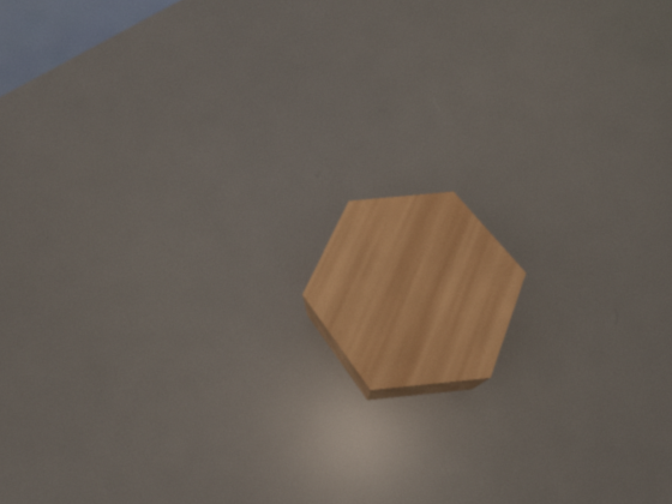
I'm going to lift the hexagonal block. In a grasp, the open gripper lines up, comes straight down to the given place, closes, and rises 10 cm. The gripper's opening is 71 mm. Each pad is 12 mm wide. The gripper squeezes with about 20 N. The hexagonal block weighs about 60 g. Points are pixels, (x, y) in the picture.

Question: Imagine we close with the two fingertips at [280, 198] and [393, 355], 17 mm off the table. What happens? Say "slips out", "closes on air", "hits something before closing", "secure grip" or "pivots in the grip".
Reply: hits something before closing
